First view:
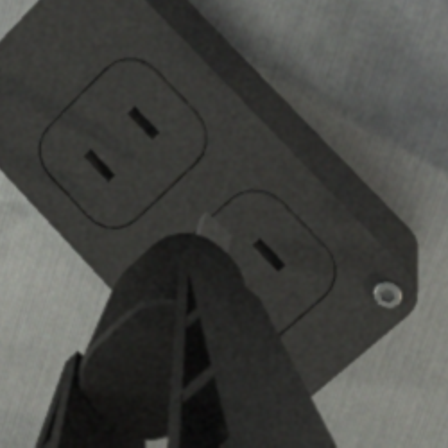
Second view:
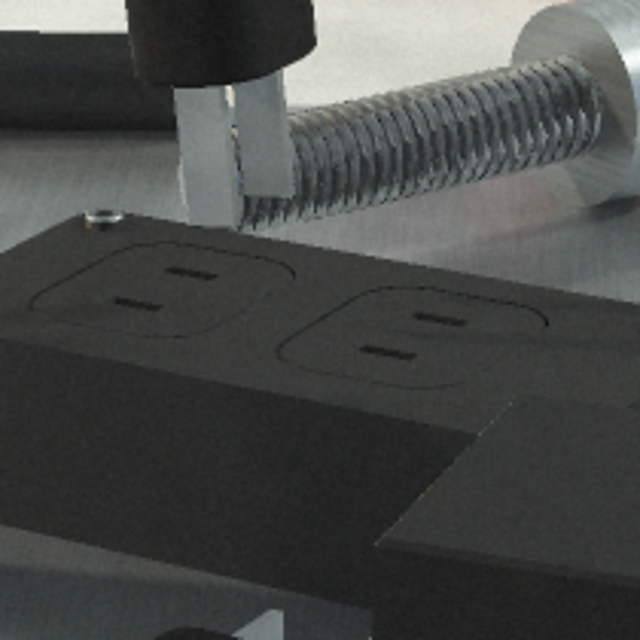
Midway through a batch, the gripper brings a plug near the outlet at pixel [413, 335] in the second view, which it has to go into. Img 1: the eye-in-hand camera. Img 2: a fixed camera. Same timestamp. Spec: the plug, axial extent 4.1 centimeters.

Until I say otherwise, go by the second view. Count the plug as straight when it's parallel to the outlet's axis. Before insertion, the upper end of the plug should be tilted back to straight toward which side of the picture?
Right
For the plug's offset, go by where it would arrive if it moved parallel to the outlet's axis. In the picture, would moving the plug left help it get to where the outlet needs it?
No
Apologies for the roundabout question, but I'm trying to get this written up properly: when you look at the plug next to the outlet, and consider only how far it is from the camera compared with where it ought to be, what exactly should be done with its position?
Move it closer to the camera
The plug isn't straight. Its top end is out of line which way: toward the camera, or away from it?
away
